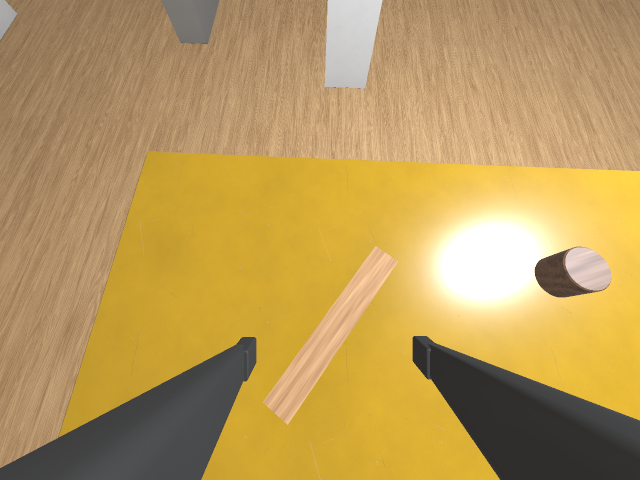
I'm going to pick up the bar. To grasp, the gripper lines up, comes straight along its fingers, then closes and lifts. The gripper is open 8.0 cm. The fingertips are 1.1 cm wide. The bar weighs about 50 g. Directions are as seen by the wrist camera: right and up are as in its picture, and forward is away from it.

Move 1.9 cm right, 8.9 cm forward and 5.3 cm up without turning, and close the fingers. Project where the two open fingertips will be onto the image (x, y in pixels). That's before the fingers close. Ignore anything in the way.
[303, 243] and [398, 243]

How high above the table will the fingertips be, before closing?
3.2 cm

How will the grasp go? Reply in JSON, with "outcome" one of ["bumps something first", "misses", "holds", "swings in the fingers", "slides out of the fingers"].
{"outcome": "misses"}
